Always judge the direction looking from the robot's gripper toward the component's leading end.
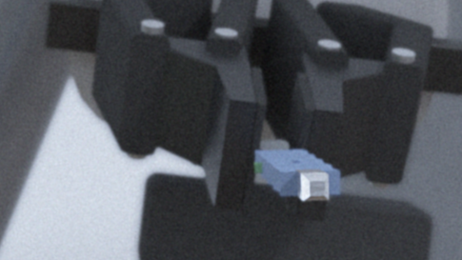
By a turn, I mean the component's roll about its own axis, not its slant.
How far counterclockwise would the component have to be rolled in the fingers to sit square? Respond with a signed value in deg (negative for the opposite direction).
8
